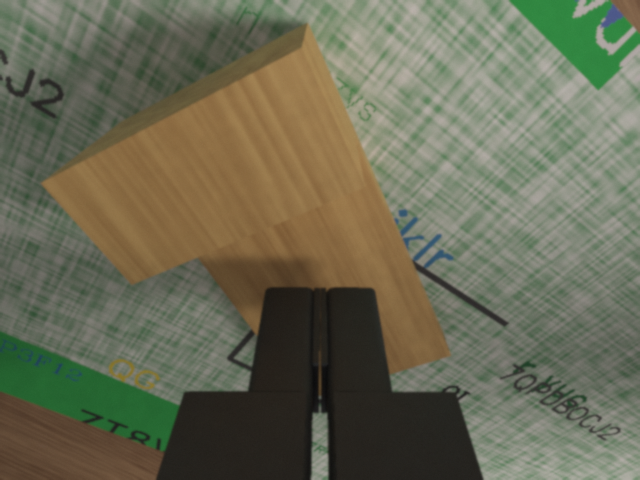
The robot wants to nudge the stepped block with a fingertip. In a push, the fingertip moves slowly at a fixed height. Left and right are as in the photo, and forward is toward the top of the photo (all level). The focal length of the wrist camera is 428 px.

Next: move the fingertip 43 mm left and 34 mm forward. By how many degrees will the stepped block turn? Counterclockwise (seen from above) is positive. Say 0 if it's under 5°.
-22

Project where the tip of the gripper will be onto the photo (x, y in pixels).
[117, 188]

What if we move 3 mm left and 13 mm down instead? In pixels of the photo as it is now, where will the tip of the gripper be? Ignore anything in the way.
[311, 278]

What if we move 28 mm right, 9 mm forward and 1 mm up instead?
[438, 286]

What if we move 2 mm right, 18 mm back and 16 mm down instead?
[326, 318]

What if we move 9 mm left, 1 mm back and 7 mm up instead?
[283, 332]

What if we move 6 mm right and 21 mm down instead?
[341, 262]
